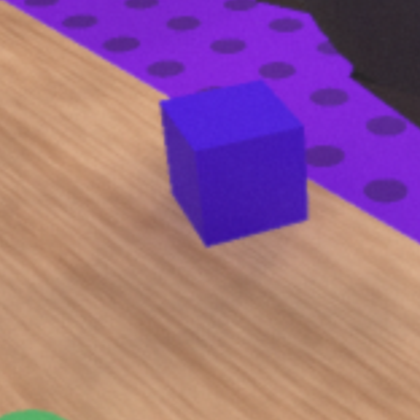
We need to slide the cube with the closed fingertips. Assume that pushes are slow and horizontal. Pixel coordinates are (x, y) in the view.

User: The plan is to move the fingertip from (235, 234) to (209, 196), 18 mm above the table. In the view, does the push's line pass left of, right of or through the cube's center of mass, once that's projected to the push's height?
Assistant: Left of it

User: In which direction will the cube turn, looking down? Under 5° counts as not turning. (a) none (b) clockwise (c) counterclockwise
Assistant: b
